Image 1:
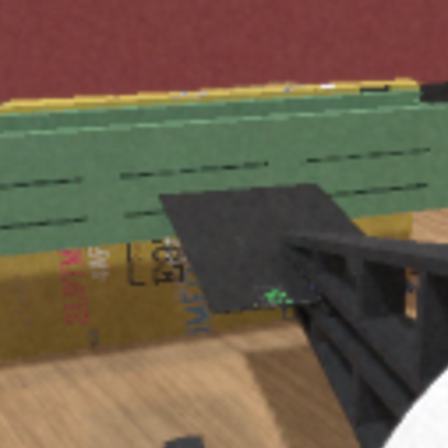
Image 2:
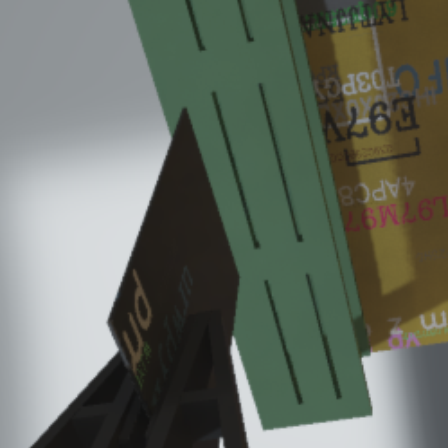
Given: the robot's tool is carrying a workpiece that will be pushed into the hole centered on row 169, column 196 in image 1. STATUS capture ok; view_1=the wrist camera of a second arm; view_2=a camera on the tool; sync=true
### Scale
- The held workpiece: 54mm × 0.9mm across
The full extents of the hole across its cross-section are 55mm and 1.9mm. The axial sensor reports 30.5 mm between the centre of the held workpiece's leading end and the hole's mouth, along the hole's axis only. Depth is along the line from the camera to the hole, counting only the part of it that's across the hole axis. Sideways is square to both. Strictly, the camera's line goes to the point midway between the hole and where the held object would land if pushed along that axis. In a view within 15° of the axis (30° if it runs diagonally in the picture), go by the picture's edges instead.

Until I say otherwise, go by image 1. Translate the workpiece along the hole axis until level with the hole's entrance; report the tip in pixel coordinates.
[216, 167]
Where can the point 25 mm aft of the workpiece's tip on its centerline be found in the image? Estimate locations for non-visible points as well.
[257, 215]
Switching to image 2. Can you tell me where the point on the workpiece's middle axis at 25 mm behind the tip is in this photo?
[202, 248]
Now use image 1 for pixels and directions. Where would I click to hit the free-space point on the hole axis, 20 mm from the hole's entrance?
[209, 184]
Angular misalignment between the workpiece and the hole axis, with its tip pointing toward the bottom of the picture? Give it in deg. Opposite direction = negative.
-3.5
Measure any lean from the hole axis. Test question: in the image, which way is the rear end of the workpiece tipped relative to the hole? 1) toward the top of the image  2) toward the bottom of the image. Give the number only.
2
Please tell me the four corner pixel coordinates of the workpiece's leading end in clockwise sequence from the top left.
[163, 194], [312, 182], [312, 185], [163, 196]
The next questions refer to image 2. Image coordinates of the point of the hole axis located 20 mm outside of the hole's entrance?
[226, 203]
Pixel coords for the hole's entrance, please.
[237, 174]
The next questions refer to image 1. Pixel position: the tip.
[239, 189]
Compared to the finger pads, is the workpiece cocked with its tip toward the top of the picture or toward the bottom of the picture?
Up
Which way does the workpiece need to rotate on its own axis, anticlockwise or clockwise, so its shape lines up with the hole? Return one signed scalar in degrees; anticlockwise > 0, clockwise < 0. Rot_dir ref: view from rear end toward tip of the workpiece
0.0
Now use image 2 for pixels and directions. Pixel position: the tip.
[213, 197]
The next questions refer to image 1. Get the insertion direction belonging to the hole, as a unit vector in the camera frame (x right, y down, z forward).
[-0.34, -0.38, 0.86]
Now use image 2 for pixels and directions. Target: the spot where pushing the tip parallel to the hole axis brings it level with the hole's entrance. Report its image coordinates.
[230, 152]
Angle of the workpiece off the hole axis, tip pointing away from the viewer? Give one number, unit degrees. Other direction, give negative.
-0.7
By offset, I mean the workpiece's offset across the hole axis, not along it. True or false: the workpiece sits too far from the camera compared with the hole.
False
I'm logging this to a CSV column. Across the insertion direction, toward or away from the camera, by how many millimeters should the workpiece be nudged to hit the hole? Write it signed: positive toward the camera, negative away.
-6.3
